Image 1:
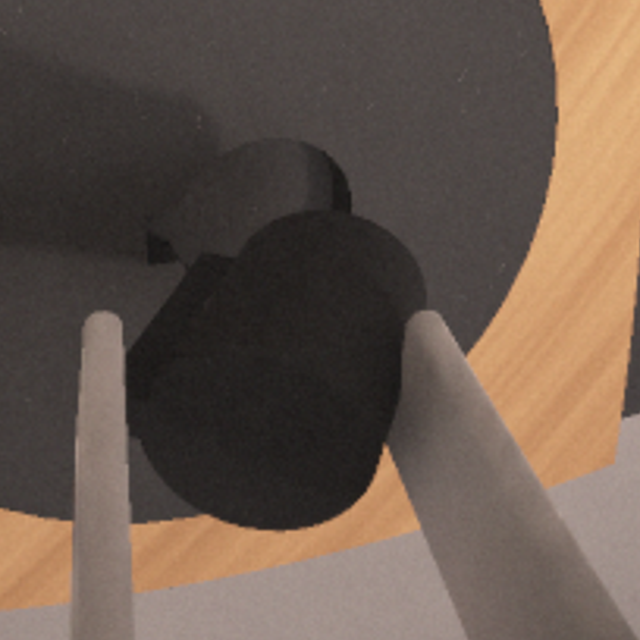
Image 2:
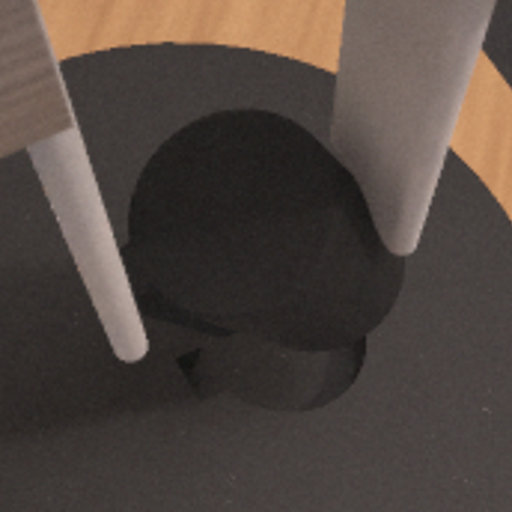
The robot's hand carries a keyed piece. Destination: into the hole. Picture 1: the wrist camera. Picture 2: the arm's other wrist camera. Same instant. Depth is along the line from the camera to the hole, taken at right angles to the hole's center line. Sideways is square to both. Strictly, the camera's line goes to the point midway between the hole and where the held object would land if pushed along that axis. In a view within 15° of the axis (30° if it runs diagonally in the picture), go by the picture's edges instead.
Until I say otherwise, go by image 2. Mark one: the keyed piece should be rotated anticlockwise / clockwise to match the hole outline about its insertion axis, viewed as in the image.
anticlockwise
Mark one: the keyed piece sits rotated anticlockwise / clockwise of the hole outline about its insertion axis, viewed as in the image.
clockwise
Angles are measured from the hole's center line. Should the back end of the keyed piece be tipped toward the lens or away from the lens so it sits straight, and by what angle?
Away from the lens, 27°
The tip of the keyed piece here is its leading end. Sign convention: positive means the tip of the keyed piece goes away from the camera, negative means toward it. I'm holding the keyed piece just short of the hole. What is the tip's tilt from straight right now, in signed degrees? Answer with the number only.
27
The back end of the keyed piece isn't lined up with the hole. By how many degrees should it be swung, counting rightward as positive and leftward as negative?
+20°
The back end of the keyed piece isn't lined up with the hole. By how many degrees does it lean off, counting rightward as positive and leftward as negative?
-20°
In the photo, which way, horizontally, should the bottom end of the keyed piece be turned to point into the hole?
Left
